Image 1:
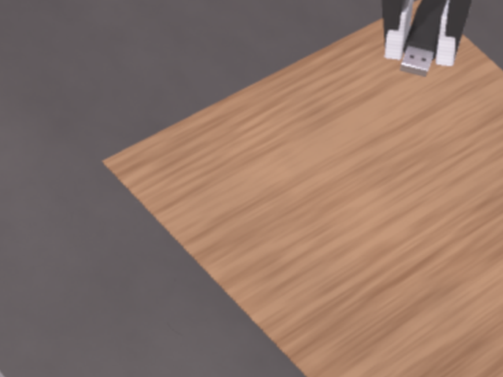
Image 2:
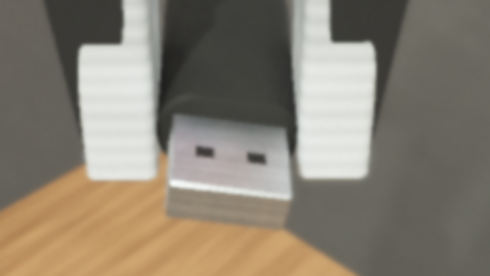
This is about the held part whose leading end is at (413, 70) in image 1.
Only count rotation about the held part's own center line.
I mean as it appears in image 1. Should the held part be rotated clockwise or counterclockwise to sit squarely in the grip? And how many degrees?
counterclockwise, 9 deg
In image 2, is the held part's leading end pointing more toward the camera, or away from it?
toward
